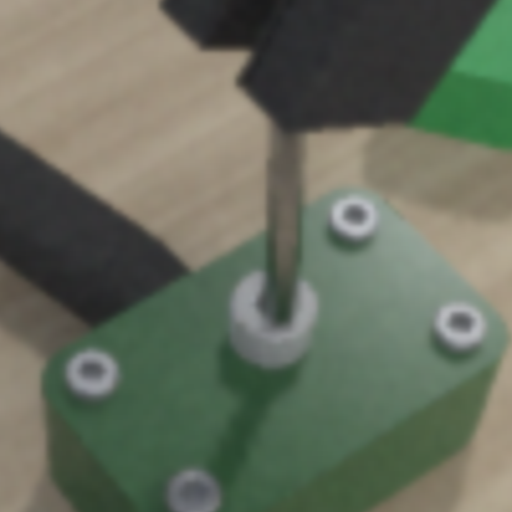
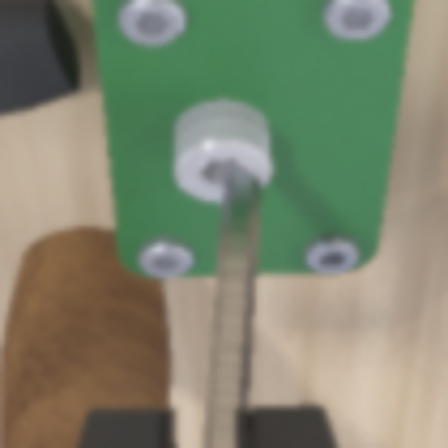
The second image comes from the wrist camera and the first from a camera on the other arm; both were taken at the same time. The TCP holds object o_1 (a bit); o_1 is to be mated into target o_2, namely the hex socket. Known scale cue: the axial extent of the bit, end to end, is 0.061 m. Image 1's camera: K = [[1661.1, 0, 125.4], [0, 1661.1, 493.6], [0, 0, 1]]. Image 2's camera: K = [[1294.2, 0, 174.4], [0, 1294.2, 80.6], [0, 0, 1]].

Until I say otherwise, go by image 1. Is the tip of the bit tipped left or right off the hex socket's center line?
Right

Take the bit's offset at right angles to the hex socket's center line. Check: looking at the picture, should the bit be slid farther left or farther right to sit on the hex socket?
Farther left

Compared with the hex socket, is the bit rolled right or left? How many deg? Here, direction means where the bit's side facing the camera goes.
Can't tell exactly from this view: somewhere between 26° left and 6° right. I'd look again from closer, or from another side.

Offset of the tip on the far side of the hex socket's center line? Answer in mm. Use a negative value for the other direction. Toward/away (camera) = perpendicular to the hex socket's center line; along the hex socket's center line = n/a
-1.9

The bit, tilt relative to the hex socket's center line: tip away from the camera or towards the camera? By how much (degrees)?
Towards, 4°

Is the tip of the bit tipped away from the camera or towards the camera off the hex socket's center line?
Towards
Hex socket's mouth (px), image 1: (274, 302)
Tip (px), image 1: (281, 315)
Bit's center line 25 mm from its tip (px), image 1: (287, 149)
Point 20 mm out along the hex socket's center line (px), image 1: (290, 184)
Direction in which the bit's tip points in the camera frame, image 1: [0.05, 0.56, 0.83]
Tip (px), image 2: (243, 180)
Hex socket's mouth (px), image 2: (223, 174)
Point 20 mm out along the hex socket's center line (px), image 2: (230, 349)
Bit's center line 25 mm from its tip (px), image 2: (227, 406)
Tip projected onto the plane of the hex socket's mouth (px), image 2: (243, 178)
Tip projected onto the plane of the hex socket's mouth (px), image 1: (280, 317)
